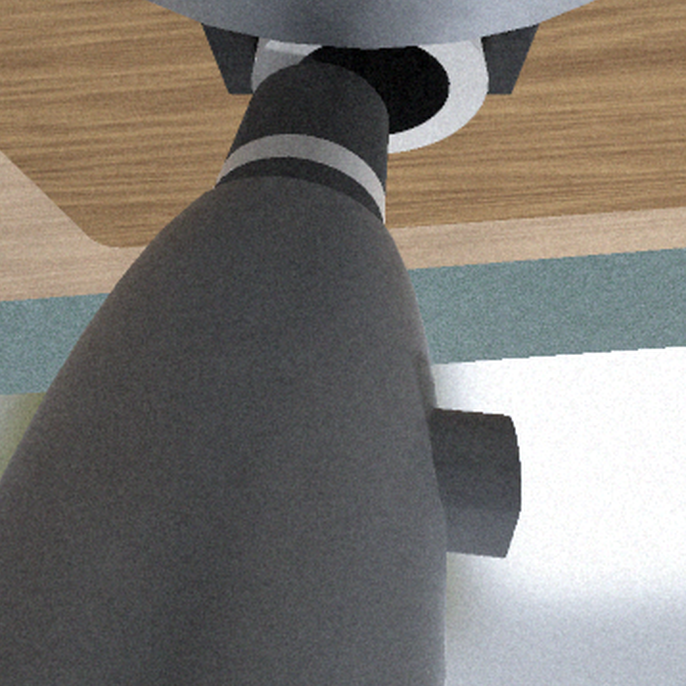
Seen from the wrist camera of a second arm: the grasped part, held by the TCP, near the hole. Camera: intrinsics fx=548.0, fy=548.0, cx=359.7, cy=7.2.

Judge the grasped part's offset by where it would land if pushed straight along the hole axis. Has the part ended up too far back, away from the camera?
Yes
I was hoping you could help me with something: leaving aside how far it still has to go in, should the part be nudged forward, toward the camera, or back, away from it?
forward
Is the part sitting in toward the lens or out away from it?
out
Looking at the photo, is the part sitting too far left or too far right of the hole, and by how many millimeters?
Too far left, 7 mm
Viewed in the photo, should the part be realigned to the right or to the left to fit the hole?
Right
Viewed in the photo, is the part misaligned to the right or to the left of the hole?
Left
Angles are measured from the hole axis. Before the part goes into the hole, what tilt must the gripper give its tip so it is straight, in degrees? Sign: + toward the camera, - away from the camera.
+15°
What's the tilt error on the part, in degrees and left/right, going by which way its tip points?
5° right
